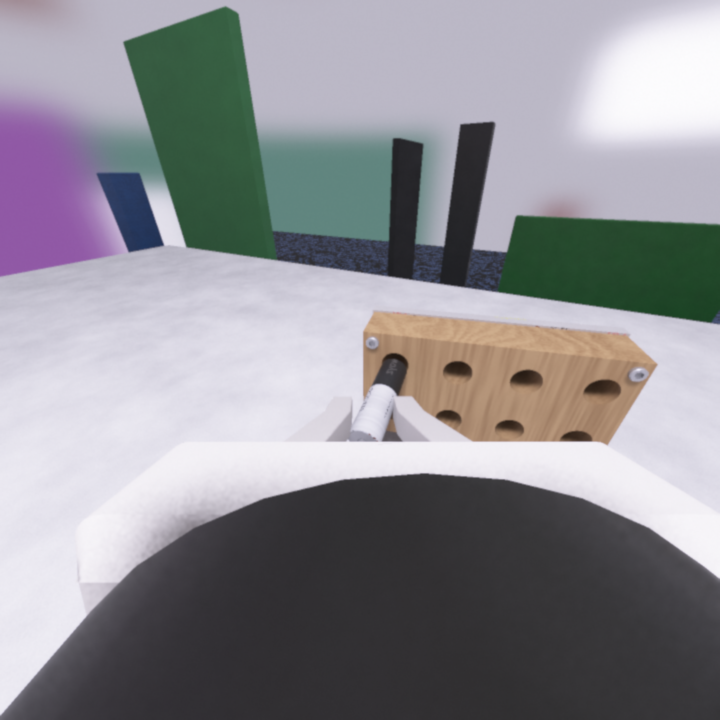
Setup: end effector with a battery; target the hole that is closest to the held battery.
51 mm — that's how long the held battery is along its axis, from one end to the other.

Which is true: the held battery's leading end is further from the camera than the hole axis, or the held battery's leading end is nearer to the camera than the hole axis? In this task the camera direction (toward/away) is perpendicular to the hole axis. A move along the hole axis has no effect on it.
further

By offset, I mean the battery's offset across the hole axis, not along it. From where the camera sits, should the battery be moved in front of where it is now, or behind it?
in front

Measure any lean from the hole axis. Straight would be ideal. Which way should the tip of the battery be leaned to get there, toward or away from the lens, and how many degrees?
Away from the lens, 7°

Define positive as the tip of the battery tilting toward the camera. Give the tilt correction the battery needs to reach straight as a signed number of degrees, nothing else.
-7

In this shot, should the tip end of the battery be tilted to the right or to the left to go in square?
It should be tilted to the left.

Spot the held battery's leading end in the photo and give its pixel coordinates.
(394, 369)

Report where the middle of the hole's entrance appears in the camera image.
(395, 364)

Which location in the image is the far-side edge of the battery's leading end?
(391, 378)

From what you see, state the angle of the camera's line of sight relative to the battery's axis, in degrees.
41

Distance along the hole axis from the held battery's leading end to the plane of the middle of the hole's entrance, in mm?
2.0 mm

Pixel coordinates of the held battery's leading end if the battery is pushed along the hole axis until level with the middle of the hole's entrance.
(394, 367)

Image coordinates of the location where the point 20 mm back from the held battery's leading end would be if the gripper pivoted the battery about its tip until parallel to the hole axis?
(387, 391)
